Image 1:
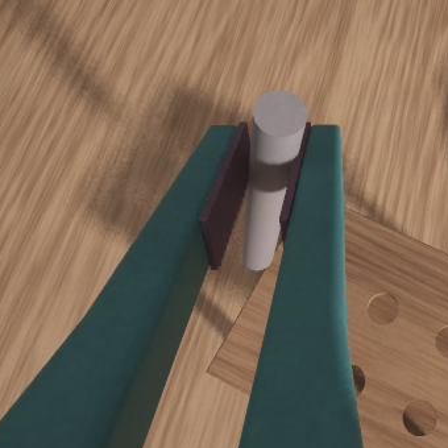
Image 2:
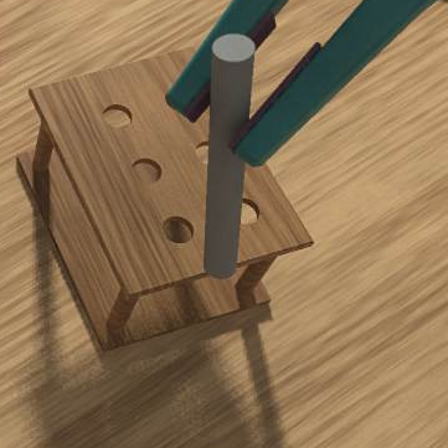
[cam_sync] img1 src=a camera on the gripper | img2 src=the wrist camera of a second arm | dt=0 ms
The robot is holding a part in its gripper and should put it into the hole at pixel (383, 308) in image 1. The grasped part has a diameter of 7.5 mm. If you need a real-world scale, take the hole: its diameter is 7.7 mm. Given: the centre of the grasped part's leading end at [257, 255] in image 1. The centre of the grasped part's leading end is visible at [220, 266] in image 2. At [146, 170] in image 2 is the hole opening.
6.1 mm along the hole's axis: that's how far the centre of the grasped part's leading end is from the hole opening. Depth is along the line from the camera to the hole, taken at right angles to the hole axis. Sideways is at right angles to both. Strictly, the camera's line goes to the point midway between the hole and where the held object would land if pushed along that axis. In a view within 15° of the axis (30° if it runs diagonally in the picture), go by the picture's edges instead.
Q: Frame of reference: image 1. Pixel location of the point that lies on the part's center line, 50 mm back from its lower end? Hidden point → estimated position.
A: [270, 174]
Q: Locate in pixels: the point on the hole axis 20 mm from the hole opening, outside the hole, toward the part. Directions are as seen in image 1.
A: [380, 292]
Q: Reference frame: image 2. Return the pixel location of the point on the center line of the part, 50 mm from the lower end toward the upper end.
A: [228, 126]
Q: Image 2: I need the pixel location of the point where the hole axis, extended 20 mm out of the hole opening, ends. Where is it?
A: [163, 128]
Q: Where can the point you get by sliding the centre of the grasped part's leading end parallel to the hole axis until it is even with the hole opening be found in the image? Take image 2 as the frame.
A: [213, 276]
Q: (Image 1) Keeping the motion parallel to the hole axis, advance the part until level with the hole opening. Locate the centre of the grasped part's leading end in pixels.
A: [262, 261]
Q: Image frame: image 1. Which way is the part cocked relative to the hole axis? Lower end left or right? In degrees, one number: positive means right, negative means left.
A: -14
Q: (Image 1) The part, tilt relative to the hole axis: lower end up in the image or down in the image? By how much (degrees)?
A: Down, 2°
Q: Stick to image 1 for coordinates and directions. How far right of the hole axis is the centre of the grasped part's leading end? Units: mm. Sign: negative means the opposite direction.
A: -30.4
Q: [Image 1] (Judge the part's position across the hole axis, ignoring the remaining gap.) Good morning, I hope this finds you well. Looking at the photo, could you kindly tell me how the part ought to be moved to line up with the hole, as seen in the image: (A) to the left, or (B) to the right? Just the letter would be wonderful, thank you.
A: B
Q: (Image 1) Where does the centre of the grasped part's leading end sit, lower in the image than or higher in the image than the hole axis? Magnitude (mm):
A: Higher, 11.6 mm
